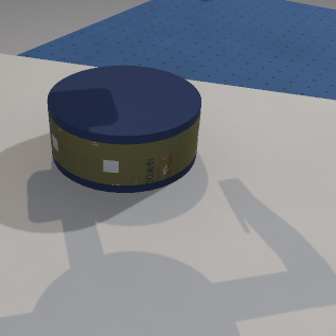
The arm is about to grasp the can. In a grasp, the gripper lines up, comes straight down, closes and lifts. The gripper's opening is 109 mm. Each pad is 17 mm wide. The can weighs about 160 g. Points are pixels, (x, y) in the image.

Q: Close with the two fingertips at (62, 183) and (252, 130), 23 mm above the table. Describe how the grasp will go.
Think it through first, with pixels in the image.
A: Way in: clear.
The fingers overlap it by 12 mm from their tips.
They meet a corner or a slope.
That's too steep for friction to hold.
Answer: It slips out as the fingers close.
